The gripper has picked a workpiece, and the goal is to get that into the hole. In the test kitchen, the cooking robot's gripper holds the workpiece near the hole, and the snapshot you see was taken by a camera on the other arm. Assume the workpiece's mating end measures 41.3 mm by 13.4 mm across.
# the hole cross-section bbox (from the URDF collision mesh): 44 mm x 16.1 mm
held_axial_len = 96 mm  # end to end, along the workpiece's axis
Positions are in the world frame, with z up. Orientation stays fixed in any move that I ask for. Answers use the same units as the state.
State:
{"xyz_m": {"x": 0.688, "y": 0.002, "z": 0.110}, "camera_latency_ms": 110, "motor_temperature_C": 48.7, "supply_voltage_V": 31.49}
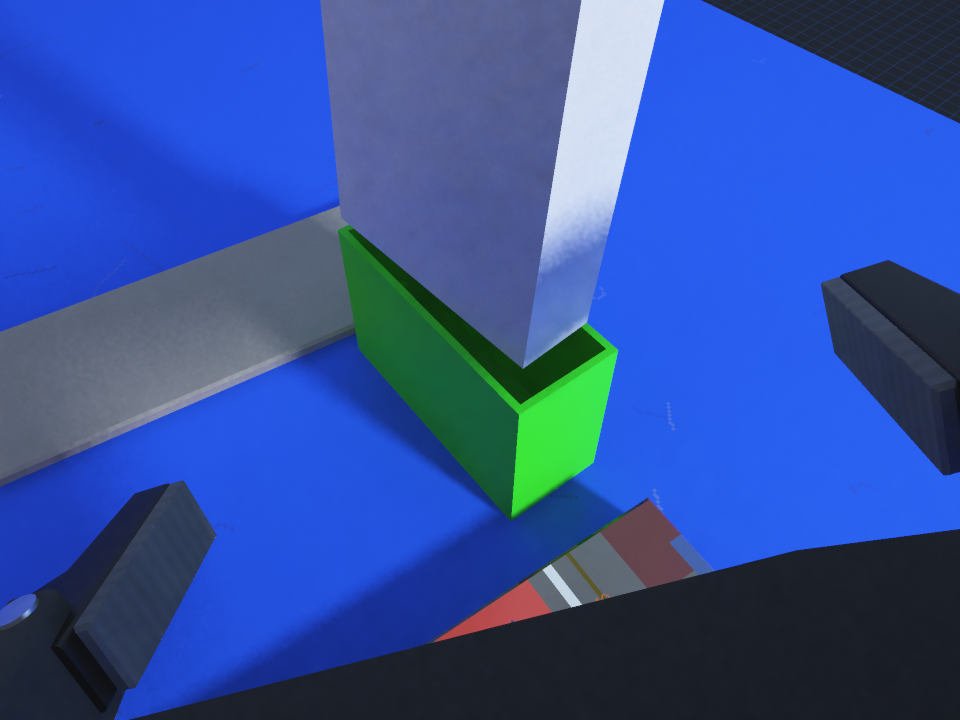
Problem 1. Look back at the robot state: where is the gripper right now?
{"x": 0.688, "y": 0.002, "z": 0.110}
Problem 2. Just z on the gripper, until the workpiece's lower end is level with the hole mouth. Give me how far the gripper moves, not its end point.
{"x": 0.000, "y": 0.000, "z": -0.001}
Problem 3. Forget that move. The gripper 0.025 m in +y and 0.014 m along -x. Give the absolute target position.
{"x": 0.674, "y": 0.027, "z": 0.110}
